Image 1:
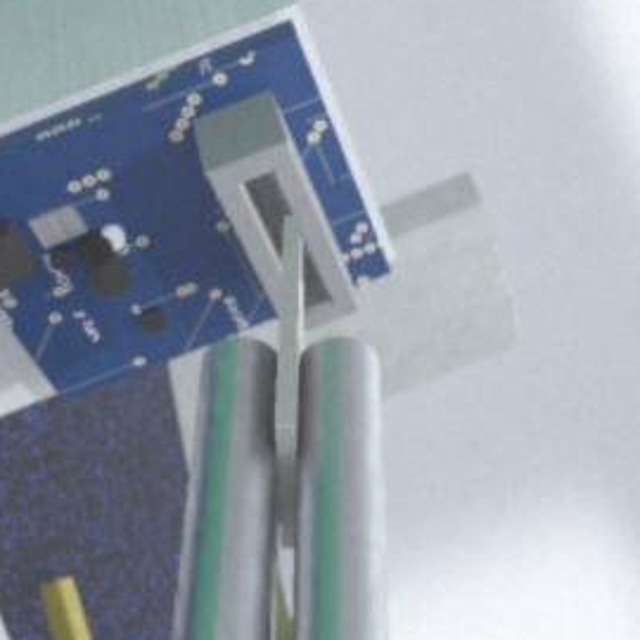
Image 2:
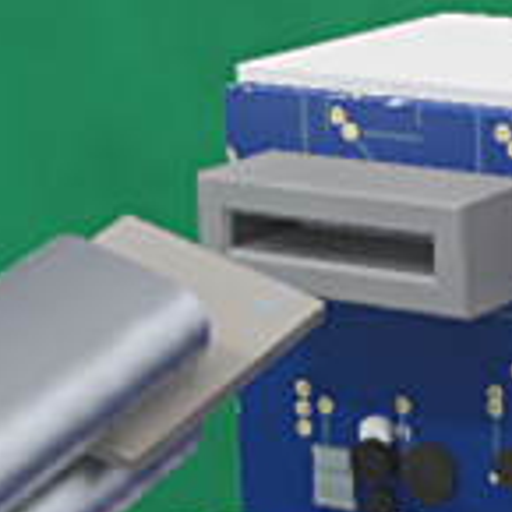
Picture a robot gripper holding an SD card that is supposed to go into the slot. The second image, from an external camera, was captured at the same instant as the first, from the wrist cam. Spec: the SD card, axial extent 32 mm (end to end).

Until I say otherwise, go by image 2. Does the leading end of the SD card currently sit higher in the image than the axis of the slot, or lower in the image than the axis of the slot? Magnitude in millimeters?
Higher, 1.4 mm

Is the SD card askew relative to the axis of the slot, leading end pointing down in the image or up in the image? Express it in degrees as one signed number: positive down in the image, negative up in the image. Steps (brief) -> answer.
Leading end at [225, 265]
10 mm back along its center line: [167, 309]
If it were straight, that would be at [162, 287]
The difference has a component of 22.9 px down in the image
At about 10.23 px/mm, that's 22.9 / 10.23 = 2.2 mm
Its rear end leans asin(2.2 / 10) = 13° that way, so its leading end points up in the image
Answer: -13

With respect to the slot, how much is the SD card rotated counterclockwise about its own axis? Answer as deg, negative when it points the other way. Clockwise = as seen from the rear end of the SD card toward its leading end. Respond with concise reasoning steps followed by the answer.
Across its leading end, its midline runs from [128, 222] to [325, 310]
Matched to the slot, that would run from [130, 253] to [324, 278]
So it's rolled about 18° clockwise
Answer: -18

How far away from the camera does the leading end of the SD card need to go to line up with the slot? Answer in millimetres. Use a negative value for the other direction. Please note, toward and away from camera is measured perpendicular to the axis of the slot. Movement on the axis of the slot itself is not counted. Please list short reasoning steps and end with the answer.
Image 2: leading end at [225, 265], slot at [326, 245]
Image 1: leading end at [294, 282], slot at [288, 247]
Let g be the gap along the axis, d the offset away from image 2's camera, and s the offset downward in image 2
s ≈ -1.4 mm
In image 2 it looks 10.2 mm out along the axis: 0.62 g + 0.79 d = 10.2
In image 1 it looks 4.6 mm out along the axis: 0.64 g - 0.68 d + 0.37 s = 4.6
Solving: g = 11.8 mm, d = 3.6 mm
Answer: -3.6
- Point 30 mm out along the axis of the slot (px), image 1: [333, 399]
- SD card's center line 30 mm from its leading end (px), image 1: [288, 476]
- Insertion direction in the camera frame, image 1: [-0.21, -0.59, 0.78]
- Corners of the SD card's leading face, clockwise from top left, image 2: [128, 213], [326, 301], [324, 319], [127, 230]
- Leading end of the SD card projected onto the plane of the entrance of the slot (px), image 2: [295, 241]
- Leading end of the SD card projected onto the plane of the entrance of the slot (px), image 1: [279, 228]
